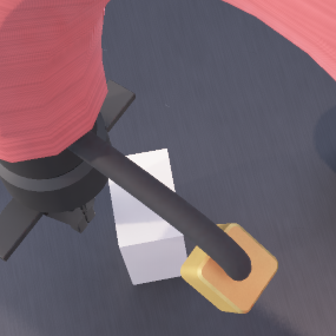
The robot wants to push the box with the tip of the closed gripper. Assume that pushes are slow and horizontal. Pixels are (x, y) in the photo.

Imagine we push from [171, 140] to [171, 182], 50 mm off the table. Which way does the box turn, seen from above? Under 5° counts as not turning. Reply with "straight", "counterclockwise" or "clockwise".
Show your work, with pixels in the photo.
In the photo, it goes mostly down.
The center of mass is at [149, 219]. Projected to the push's height, it's at [147, 211].
The push's line passes right of the center of mass.
Pushing down, right of the center of mass, turns it clockwise.
Answer: clockwise
